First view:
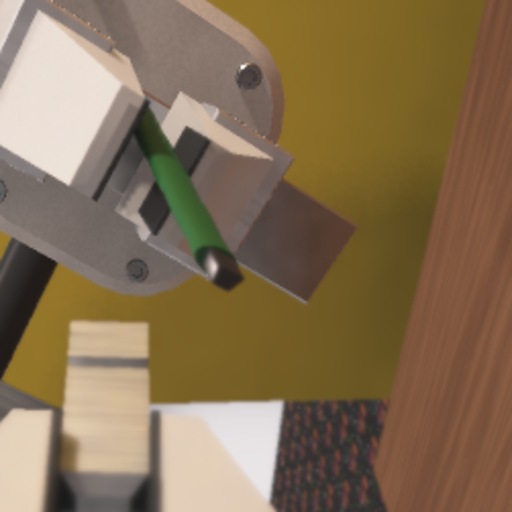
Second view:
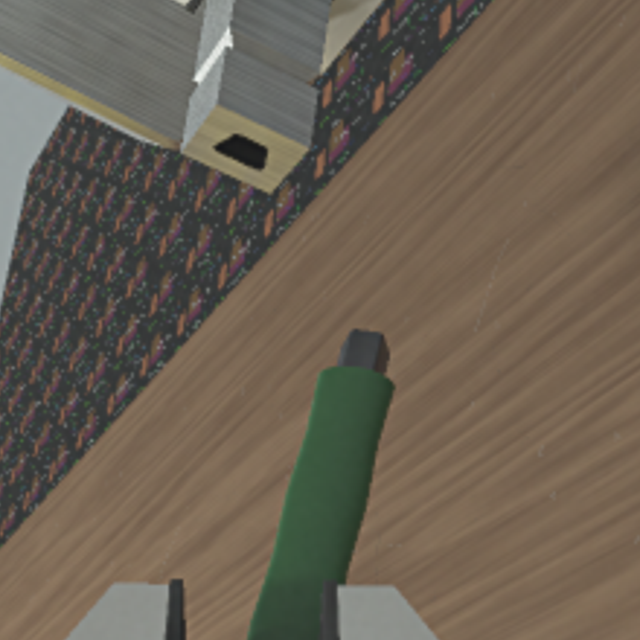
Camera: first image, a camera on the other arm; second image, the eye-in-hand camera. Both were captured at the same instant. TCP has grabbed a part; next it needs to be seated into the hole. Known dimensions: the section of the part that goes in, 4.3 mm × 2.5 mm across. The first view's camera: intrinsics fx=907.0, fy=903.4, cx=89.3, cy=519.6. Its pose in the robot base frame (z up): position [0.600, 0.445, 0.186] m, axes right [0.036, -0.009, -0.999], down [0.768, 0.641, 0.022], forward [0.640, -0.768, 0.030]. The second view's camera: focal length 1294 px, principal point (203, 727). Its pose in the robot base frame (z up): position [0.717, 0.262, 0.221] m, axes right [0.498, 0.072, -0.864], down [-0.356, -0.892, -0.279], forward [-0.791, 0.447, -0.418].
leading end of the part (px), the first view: (226, 280)
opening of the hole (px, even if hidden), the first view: (108, 345)
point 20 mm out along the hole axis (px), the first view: (112, 242)
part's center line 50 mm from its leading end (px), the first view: (145, 127)
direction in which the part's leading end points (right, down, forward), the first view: [0.15, 0.68, -0.72]
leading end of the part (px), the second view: (366, 341)
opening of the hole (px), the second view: (244, 150)
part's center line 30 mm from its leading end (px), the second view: (292, 633)
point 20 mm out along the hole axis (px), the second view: (210, 364)
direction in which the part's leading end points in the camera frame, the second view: [0.24, -0.86, 0.45]
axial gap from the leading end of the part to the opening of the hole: 11.9 mm
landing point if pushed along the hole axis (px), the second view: (381, 221)
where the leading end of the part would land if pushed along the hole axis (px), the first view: (232, 344)

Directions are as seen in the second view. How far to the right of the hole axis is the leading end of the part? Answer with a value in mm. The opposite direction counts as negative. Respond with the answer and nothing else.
12.4

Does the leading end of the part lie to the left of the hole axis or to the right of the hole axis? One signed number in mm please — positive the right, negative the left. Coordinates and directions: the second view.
12.4

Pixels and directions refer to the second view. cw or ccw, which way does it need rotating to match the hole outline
cw

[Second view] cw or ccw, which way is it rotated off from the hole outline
ccw

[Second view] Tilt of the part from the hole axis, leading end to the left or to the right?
right

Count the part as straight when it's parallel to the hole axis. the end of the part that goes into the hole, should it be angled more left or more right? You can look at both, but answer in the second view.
left

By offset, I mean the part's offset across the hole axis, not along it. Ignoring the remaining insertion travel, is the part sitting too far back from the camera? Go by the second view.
Yes.

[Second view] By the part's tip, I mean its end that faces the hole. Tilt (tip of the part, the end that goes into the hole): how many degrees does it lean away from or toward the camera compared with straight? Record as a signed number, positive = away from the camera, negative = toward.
12°
